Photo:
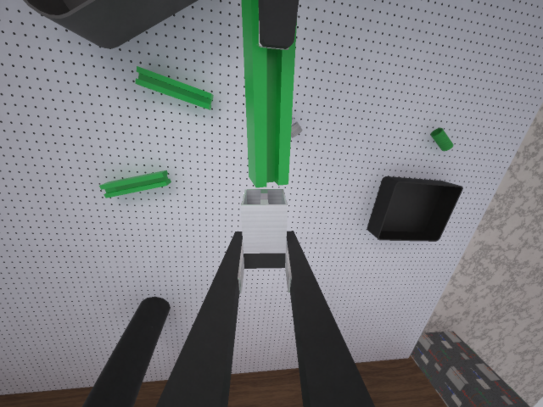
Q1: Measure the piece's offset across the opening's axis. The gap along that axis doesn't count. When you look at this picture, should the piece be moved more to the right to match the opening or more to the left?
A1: left
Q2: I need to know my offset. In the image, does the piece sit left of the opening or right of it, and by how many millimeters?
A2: Right of it, 2.1 mm
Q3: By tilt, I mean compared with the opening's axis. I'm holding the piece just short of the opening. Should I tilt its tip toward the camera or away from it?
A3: Toward the camera.
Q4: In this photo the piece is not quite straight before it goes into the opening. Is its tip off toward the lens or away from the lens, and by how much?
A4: Away from the lens, 2°
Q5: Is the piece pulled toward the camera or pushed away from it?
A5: pushed
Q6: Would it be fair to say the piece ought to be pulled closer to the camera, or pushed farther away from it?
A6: pulled
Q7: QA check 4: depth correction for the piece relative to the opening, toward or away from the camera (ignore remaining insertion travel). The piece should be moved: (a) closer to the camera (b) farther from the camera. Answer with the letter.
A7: a
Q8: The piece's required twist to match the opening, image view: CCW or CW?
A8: CW
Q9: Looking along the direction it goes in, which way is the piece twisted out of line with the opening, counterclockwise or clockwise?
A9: It's twisted 16° counterclockwise out of line.
